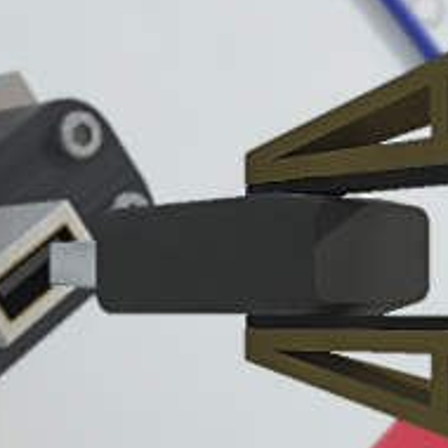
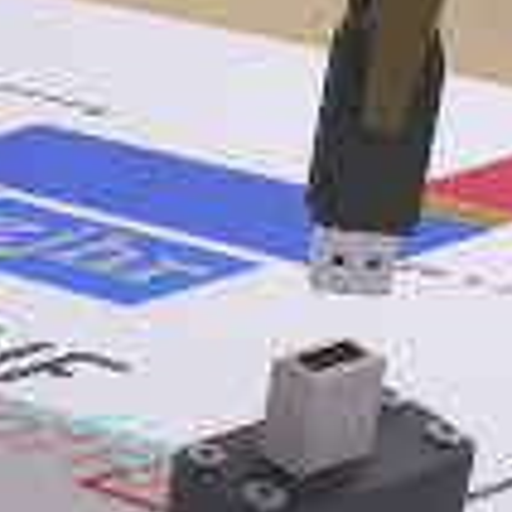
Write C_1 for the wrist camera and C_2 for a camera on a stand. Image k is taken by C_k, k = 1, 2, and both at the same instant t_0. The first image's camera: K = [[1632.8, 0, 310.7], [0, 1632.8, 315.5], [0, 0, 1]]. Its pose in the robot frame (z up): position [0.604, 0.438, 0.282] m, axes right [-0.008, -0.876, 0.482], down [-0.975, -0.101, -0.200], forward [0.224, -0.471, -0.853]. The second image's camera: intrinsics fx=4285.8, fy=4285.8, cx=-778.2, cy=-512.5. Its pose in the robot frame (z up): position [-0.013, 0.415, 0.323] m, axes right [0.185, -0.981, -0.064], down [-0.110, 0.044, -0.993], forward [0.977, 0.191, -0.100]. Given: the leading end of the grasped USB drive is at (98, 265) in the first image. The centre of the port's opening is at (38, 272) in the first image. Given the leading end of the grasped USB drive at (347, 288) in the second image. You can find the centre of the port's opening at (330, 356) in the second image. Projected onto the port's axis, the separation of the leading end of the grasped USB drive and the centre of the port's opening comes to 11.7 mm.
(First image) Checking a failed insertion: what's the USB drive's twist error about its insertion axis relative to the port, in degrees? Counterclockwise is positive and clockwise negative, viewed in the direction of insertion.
-37°
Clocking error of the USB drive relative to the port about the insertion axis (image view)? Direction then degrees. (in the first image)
CW 37 deg
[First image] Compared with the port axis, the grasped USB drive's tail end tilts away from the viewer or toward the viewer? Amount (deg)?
0°
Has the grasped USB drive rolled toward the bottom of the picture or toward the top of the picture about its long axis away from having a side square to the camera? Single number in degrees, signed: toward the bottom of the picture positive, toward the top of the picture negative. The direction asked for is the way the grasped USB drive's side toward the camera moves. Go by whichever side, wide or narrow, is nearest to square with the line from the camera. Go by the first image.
-3
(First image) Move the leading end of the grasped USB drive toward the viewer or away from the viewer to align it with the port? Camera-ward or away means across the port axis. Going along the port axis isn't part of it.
toward
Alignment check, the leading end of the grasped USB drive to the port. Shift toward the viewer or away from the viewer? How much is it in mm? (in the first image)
toward, 0.9 mm
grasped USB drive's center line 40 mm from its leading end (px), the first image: (336, 254)
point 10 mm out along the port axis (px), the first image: (84, 270)
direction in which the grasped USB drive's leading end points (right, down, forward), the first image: [-0.62, 0.00, 0.78]
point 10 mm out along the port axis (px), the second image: (341, 298)
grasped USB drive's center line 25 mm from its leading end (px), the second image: (373, 141)
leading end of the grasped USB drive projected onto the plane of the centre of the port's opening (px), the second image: (335, 355)
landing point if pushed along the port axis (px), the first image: (44, 268)
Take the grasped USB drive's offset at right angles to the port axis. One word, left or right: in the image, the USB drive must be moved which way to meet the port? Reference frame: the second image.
left
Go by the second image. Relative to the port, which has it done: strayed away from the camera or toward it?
away
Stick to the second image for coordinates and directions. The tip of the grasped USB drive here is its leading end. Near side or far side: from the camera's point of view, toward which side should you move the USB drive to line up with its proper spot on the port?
Near side
